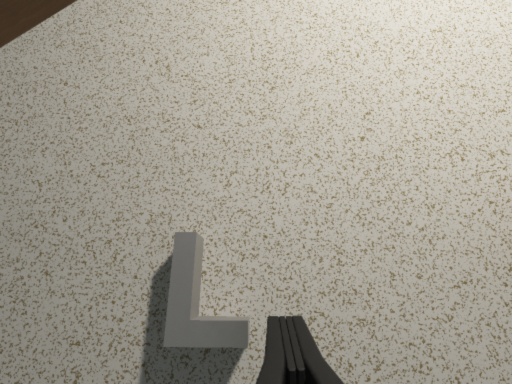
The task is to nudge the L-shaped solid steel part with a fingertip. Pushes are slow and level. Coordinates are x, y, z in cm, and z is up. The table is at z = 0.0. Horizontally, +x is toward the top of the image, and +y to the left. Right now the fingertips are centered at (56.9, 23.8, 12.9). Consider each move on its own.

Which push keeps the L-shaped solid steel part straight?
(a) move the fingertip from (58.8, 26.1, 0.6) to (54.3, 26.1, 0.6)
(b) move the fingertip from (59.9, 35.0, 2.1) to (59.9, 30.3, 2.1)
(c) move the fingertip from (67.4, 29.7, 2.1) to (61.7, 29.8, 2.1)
(c)

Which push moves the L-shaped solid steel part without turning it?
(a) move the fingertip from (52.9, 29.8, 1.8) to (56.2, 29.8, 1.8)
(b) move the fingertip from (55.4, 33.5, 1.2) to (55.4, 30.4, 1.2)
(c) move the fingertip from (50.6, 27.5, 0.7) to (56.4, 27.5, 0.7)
(a)

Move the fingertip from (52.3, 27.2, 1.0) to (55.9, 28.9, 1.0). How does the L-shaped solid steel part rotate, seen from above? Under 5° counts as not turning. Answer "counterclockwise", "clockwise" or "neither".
neither

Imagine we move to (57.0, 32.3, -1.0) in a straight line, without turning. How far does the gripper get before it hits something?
About 11.2 cm

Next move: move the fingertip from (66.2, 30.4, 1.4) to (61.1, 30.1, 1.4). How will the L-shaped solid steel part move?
It slides along with almost no turn.

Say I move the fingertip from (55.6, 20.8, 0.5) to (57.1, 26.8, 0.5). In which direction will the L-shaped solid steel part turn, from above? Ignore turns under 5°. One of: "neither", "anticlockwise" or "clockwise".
neither
